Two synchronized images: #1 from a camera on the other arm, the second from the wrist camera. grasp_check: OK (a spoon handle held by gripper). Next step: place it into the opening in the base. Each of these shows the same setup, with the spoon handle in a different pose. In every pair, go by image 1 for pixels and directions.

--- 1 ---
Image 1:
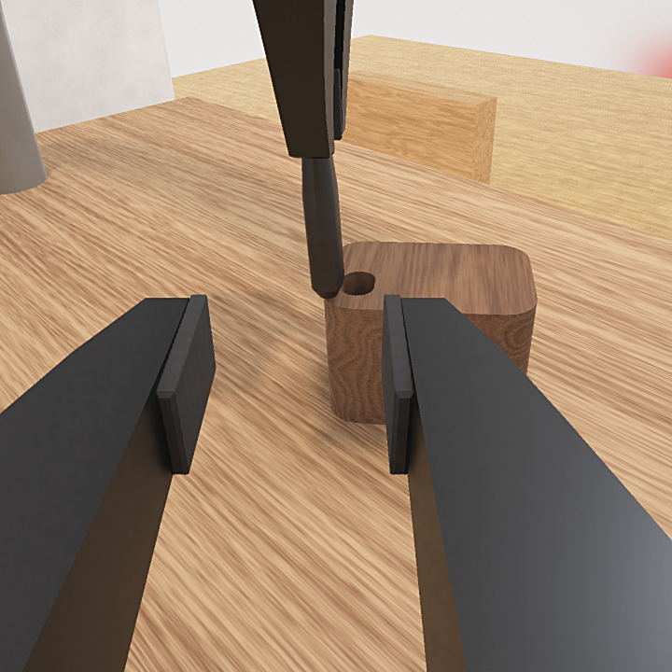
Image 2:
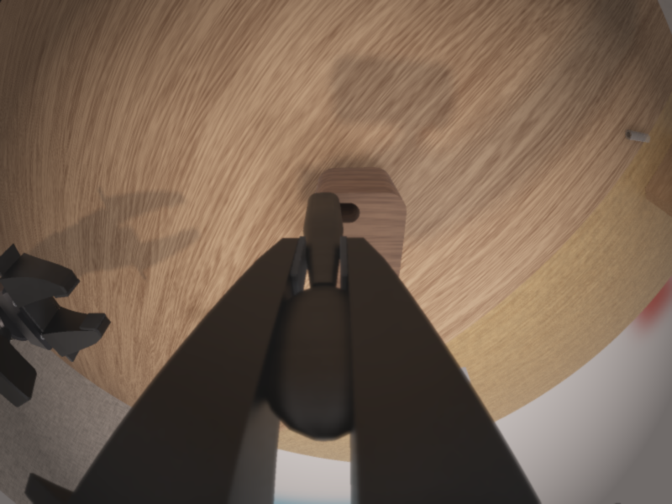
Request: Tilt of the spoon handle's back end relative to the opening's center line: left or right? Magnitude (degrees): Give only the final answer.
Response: 1.8° left
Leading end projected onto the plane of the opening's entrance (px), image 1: (329, 296)
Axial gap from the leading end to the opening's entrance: 1.5 mm

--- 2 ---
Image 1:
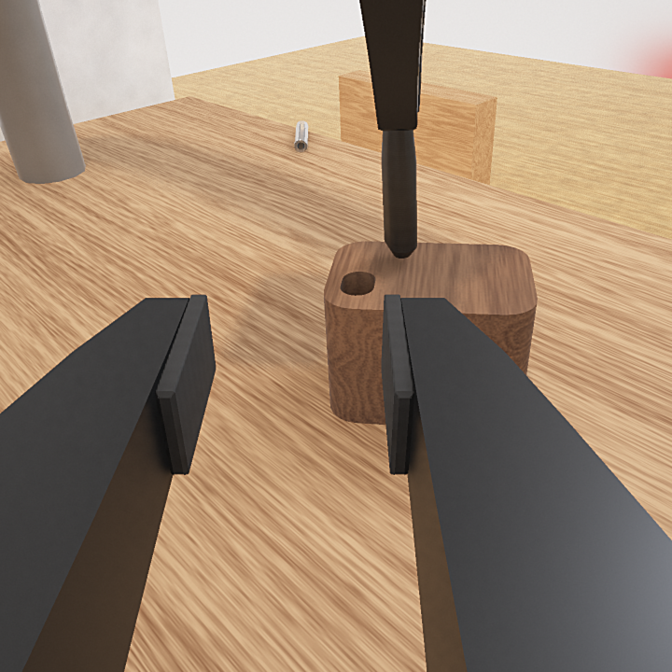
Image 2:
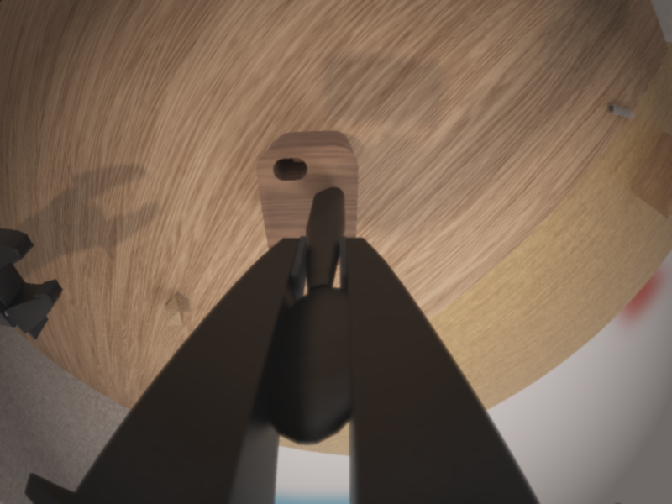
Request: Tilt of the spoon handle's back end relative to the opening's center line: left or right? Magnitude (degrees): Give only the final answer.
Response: 1.8° left
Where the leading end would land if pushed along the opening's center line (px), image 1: (400, 259)
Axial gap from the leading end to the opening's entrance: 3.0 mm
